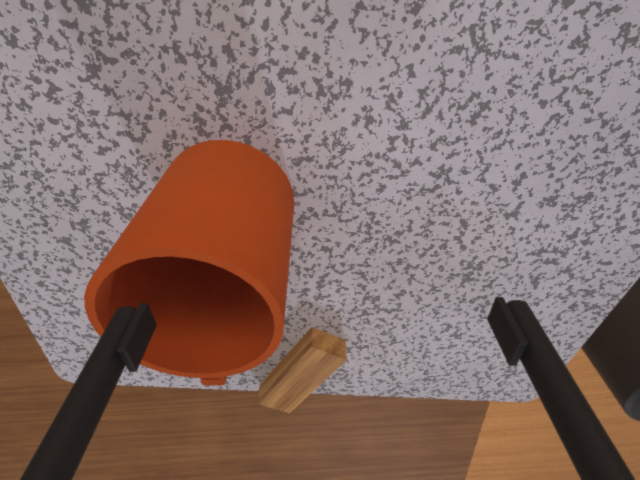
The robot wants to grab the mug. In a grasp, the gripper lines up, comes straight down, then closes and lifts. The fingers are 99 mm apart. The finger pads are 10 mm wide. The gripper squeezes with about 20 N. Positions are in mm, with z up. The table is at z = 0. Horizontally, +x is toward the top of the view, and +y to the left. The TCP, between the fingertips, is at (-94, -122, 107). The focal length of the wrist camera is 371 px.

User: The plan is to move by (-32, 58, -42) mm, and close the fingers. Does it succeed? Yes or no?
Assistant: Yes
